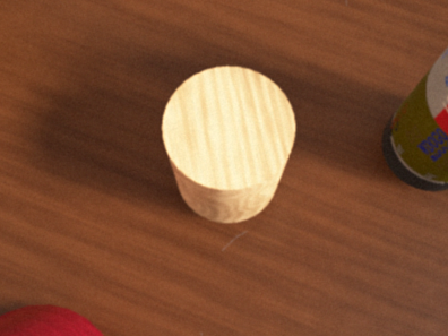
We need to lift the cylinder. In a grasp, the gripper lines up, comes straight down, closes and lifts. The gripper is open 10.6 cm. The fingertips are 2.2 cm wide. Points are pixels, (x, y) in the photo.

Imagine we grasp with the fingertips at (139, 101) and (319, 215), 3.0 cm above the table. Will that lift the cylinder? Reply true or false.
true
